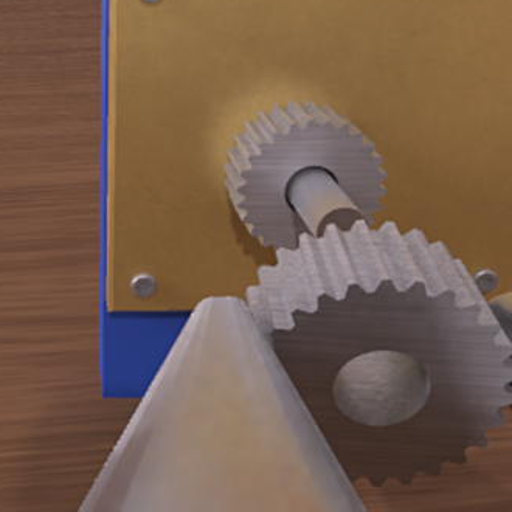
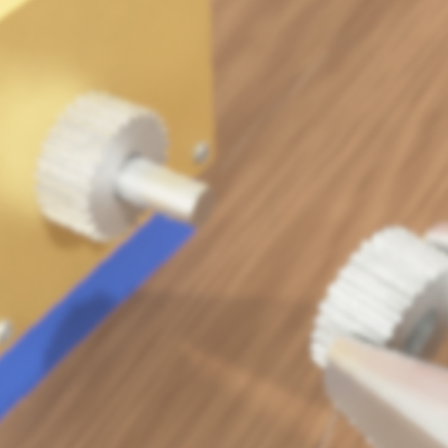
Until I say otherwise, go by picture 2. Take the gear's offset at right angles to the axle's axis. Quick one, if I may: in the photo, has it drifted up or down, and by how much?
Down, 2.8 mm

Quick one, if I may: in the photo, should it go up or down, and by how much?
Up, 2.8 mm

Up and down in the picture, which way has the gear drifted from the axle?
Down

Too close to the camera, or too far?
Too close.

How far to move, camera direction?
10.5 mm away from the camera.

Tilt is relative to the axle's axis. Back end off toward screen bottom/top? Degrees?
Toward screen bottom, 8°

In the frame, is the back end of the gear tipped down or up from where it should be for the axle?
down
